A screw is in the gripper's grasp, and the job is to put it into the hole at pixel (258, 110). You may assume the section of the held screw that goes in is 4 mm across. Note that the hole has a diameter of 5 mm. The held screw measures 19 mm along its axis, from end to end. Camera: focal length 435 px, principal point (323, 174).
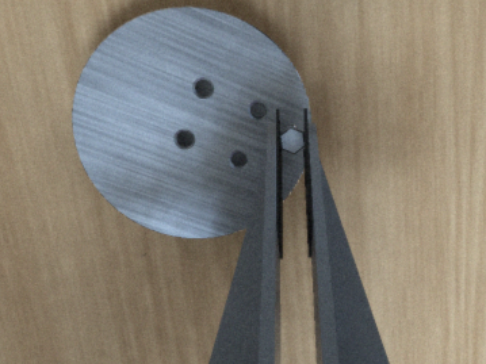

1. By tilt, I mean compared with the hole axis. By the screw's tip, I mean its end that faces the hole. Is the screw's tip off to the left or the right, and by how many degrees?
The right, 4°
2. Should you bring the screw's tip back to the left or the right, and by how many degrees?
The left, 4°
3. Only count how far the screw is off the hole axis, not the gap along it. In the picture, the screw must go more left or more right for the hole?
More left
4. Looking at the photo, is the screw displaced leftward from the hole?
No
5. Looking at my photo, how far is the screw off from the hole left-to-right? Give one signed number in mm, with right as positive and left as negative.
+9.7 mm
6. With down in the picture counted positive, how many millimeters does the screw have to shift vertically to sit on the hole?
-5.4 mm
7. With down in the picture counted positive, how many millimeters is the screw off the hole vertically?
5.4 mm
